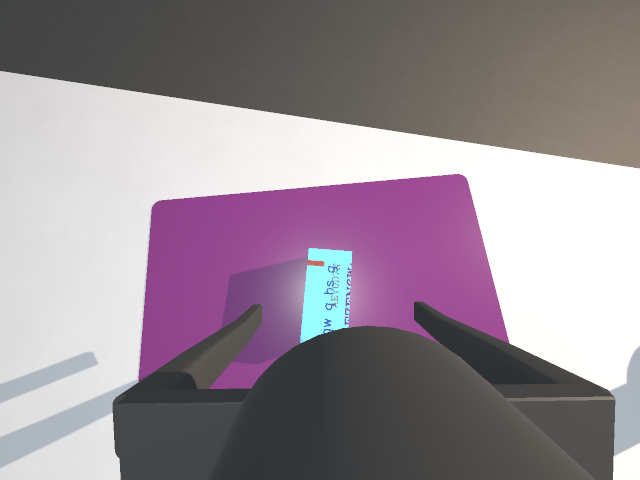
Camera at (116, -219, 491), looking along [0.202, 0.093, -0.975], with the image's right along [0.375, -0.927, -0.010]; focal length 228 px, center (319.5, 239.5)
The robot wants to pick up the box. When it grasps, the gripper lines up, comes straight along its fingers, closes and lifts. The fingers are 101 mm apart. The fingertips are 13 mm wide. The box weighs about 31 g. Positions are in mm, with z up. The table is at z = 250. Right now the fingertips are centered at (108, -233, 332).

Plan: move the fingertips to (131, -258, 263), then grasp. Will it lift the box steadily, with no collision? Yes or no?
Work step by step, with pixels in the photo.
Open fingertips: (313, 293) and (417, 291)
Their height above the table: 13 mm
Way in: a finger hits the box at (306, 311).
Answer: No

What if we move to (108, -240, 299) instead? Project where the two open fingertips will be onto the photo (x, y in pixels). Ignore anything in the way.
(280, 313) and (406, 311)

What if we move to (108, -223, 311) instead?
(256, 306) and (390, 303)
